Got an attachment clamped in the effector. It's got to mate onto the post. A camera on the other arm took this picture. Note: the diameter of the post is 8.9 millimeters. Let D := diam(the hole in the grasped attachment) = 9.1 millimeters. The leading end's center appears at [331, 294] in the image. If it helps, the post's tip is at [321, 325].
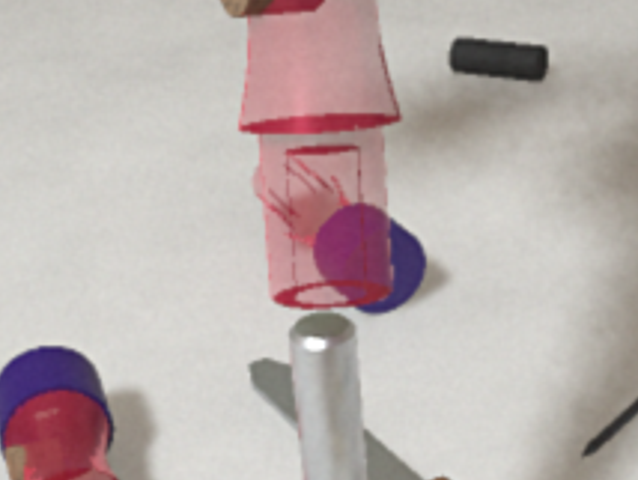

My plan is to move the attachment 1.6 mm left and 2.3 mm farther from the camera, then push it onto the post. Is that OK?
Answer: No. Swing the attachment's top 15° closer to the camera, pivoting on its leading end. Then make that move, and slide it straight on.
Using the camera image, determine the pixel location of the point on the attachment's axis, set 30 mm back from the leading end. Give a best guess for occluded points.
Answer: [315, 57]
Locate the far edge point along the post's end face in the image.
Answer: [320, 311]
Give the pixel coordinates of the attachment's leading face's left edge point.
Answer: [270, 298]
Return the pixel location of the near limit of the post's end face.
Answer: [322, 339]
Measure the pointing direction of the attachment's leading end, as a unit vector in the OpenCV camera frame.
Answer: [0.06, 0.98, 0.20]
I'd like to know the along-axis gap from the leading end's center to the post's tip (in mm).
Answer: 5.7 mm
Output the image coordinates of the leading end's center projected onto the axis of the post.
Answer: [318, 286]
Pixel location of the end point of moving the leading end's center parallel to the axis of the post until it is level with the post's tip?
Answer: [334, 333]
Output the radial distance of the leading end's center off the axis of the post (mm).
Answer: 2.8 mm
